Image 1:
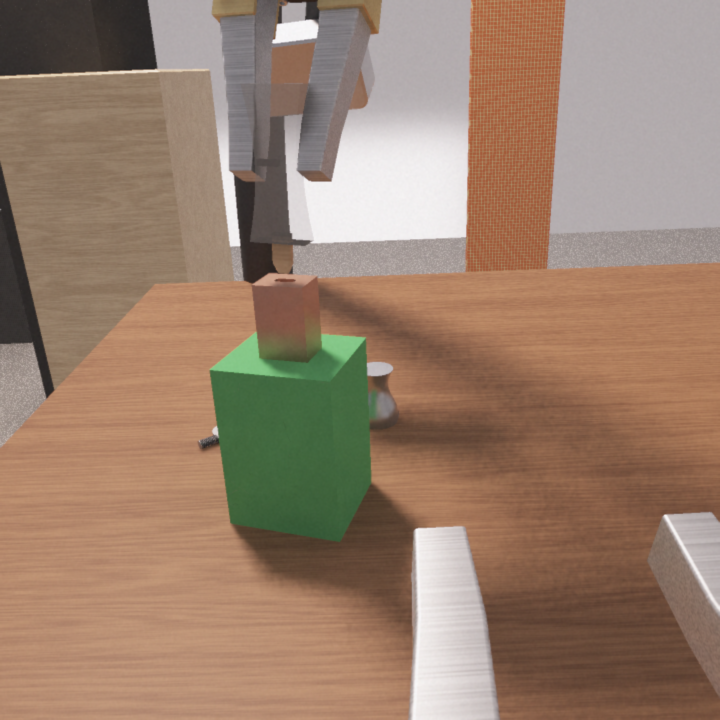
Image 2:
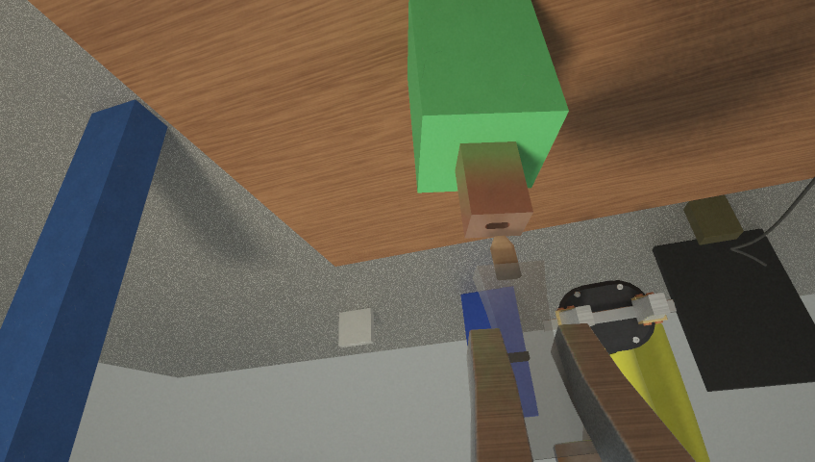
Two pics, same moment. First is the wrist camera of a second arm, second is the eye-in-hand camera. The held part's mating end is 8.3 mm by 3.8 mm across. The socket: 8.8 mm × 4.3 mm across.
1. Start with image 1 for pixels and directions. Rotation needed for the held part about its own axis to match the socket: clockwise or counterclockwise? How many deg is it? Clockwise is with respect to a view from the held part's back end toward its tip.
0.0°

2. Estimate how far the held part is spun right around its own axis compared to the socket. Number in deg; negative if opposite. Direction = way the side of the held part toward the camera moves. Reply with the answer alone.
0.0

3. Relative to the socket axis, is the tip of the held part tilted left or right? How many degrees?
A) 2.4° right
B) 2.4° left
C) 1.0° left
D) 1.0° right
B

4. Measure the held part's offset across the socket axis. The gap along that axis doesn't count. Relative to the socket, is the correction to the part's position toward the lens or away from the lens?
Away from the lens

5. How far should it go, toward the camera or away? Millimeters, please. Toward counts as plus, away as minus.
-1.9 mm

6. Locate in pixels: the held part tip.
(283, 272)

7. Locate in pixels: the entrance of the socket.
(285, 280)

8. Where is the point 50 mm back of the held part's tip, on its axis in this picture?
(277, 138)

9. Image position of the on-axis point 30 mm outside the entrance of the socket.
(278, 203)

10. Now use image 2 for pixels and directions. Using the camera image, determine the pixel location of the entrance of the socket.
(497, 225)

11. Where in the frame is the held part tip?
(499, 237)

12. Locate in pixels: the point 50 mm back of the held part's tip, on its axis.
(535, 386)

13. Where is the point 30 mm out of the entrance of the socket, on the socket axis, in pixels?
(513, 307)

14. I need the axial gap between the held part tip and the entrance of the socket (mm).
3.6 mm

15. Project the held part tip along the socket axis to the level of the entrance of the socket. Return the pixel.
(497, 228)

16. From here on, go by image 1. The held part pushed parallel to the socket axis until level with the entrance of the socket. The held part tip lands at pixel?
(284, 281)
